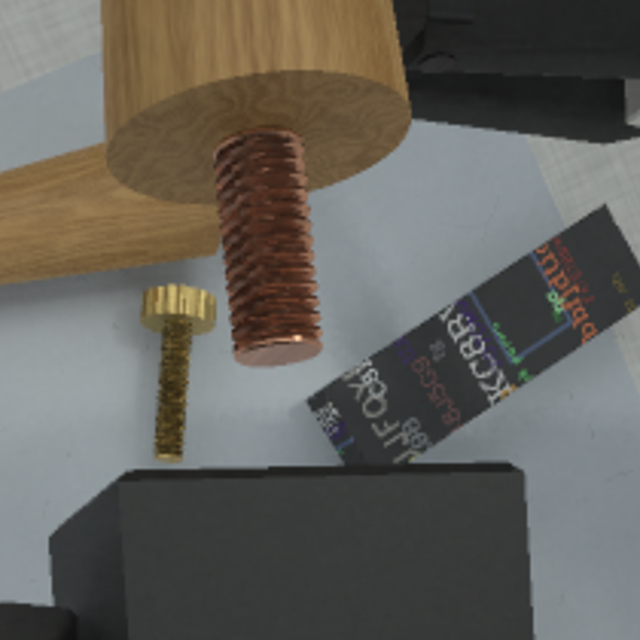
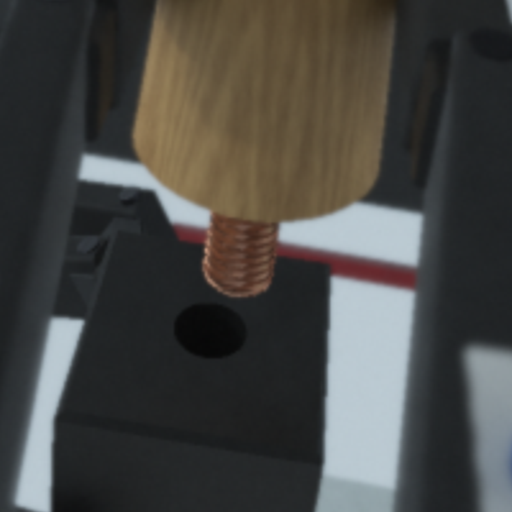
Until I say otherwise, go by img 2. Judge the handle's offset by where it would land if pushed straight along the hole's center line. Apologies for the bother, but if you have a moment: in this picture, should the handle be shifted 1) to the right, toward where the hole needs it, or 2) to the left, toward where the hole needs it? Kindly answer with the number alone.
2

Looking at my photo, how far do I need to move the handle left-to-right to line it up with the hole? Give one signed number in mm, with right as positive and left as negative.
-2.9 mm

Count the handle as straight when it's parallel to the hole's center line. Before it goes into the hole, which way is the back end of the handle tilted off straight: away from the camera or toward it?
The back end is tilted 2° away from the camera.

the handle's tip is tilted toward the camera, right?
yes

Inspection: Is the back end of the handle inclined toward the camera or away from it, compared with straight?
The back end is inclined 2° away from the camera.

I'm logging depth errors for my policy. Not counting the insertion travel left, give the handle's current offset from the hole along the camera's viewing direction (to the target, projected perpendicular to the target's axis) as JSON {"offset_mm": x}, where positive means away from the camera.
{"offset_mm": -4.1}

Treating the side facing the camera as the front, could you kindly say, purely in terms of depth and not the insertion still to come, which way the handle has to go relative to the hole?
Toward the back

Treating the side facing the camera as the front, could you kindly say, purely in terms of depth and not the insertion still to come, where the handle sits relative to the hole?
In front of it
